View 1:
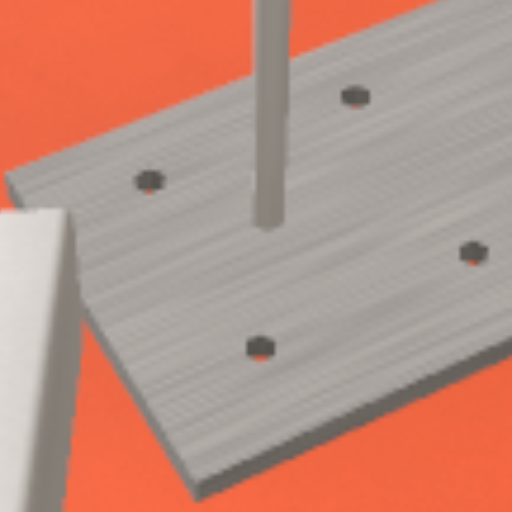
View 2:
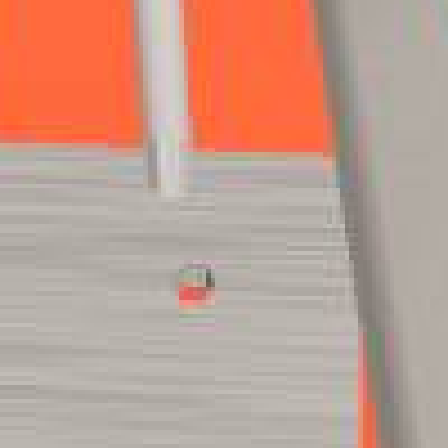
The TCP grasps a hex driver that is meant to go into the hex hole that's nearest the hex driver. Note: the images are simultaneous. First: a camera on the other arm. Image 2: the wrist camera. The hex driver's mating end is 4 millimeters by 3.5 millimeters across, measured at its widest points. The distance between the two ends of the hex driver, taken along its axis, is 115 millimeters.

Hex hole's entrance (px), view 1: (260, 348)
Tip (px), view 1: (268, 220)
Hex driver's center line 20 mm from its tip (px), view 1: (270, 104)
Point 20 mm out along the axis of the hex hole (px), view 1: (262, 244)
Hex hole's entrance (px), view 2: (193, 283)
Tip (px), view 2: (170, 179)
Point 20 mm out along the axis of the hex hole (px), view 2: (188, 177)
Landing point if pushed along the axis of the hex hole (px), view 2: (176, 296)
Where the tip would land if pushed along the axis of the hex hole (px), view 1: (265, 335)
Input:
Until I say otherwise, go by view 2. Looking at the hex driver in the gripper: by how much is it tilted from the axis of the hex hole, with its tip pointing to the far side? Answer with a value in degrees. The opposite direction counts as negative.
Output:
1
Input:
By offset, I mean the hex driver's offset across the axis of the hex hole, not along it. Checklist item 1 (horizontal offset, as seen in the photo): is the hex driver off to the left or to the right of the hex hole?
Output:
Left
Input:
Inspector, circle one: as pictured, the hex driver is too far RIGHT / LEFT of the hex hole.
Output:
Left
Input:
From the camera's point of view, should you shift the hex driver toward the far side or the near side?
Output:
The far side
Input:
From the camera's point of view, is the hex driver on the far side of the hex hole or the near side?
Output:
The near side
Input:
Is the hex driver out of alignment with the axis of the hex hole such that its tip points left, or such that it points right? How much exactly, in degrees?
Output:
Right, 1 degree
